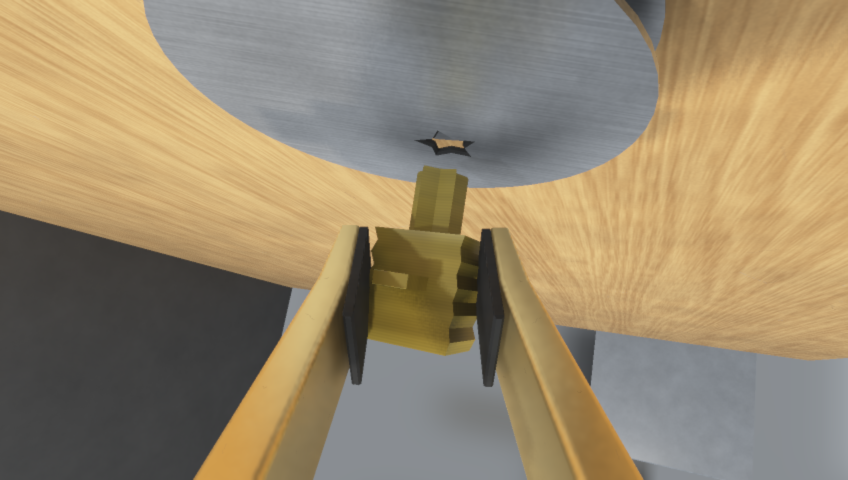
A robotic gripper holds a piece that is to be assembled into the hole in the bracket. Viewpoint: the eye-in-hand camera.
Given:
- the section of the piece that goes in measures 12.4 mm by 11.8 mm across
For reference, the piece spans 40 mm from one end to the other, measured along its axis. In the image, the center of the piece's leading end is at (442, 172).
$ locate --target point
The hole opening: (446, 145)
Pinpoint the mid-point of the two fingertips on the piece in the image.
(424, 262)
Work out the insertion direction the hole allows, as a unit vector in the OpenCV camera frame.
[0.17, -0.97, 0.19]
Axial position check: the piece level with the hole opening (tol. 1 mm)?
No
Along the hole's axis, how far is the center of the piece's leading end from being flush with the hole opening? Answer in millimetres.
7.8 mm
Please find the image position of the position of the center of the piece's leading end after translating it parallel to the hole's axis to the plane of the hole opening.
(447, 141)
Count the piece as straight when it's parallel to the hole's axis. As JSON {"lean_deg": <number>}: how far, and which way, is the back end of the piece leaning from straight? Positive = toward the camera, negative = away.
{"lean_deg": -7}
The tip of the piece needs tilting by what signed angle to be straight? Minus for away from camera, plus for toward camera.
-7°
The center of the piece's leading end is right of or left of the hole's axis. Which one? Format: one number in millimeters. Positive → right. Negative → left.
0.0
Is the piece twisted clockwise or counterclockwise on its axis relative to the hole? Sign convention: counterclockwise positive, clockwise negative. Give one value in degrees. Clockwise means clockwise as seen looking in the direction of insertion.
+24
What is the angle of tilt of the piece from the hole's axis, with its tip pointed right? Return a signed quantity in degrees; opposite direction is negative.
-1
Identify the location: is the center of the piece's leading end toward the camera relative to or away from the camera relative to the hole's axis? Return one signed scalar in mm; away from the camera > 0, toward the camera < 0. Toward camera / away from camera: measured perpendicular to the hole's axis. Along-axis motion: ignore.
-2.3
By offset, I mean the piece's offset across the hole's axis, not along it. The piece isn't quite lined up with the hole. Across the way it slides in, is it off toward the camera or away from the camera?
toward
